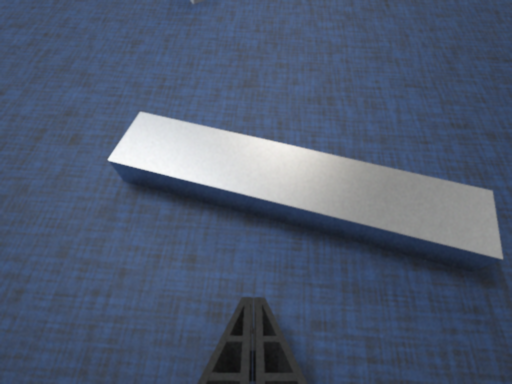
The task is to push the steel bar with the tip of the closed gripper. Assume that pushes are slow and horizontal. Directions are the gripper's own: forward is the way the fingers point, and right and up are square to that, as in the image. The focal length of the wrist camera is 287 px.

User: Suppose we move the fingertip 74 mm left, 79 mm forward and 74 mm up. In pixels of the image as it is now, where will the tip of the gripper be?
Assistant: (139, 129)

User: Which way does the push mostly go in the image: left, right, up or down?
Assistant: up

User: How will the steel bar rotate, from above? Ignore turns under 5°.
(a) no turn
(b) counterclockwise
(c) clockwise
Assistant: c

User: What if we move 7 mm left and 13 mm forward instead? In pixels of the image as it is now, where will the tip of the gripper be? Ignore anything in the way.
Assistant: (239, 292)

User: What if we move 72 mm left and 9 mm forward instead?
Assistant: (105, 297)
